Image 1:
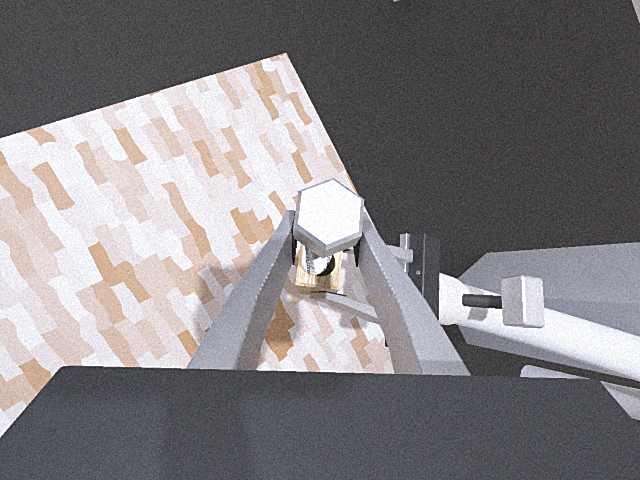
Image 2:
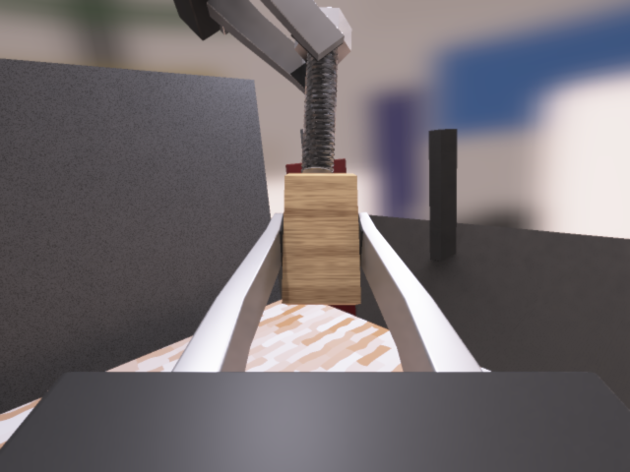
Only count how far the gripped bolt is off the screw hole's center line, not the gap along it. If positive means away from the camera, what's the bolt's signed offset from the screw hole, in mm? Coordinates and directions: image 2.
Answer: +4.6 mm
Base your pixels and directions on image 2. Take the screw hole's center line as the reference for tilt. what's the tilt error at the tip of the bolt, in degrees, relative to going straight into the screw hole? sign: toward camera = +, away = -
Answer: -4°
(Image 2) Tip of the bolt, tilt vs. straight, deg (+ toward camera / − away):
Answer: -4°
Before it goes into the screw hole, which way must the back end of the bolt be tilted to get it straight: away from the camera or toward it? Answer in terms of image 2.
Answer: The back end must be tilted 4° away from the camera.
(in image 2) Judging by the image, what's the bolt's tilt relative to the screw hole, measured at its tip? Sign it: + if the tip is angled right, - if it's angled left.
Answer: -2°
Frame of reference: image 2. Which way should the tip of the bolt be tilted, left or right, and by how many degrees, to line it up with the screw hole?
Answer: Right, 2 degrees
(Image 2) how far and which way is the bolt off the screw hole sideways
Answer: 1.3 mm left
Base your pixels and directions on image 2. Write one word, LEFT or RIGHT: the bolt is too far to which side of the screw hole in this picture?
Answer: LEFT
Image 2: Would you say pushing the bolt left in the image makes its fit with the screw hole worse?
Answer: Yes
